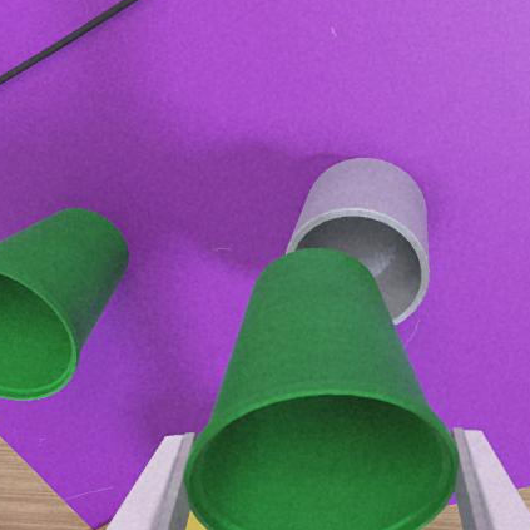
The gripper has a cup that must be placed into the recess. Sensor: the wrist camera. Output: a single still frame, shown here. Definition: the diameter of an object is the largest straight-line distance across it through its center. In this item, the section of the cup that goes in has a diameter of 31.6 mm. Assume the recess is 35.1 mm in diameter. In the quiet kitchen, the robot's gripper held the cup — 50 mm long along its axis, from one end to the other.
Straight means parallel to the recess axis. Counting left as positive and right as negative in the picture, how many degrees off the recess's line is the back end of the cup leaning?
-10.9°
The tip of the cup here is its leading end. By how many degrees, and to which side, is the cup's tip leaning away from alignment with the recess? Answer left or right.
10.9 degrees, left
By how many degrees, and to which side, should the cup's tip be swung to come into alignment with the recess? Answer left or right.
10.9 degrees, right
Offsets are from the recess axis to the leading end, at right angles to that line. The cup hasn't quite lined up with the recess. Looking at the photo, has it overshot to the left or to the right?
It has overshot to the left.
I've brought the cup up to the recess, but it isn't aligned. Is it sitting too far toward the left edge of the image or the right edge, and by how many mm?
The left edge, 8.7 mm
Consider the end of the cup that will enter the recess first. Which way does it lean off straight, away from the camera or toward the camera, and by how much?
Toward the camera, 2.3°
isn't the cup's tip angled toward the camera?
yes
